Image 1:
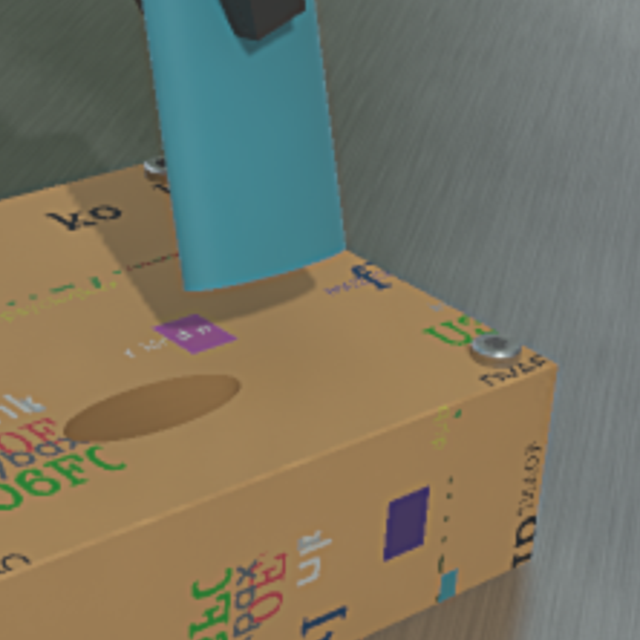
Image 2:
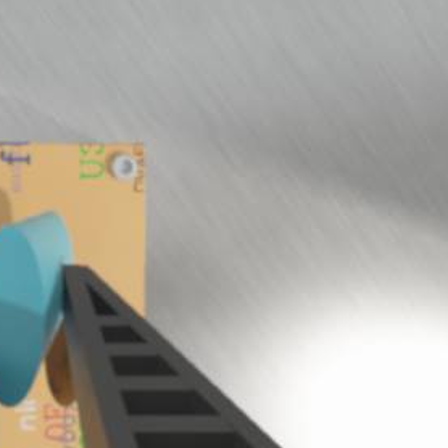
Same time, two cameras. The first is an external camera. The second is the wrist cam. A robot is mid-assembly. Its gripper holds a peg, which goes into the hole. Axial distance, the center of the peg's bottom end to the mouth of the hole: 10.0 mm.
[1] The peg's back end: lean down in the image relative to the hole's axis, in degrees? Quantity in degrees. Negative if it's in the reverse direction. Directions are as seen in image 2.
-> -1
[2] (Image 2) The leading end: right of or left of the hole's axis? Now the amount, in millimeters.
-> 5.8 mm left
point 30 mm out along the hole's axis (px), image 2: (104, 388)
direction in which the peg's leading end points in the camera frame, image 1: [0.13, 0.96, 0.23]
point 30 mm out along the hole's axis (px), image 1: (164, 166)
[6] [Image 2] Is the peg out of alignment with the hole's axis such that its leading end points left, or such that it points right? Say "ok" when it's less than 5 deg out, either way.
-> right
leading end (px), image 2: (50, 267)
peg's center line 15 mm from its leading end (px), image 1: (250, 145)
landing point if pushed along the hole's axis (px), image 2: (40, 262)
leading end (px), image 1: (266, 267)
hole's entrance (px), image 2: (65, 353)
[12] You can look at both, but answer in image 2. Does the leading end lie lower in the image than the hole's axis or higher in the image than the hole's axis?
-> higher
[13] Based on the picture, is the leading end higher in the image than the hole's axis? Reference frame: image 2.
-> yes
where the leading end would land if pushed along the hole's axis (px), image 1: (261, 341)
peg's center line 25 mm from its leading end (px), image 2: (39, 281)
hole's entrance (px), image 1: (154, 407)
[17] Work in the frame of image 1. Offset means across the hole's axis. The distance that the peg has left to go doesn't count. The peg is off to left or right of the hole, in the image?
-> Right
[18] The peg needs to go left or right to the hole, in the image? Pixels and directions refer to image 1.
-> Left
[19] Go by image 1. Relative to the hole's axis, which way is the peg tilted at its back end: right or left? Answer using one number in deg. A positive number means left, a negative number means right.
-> 11
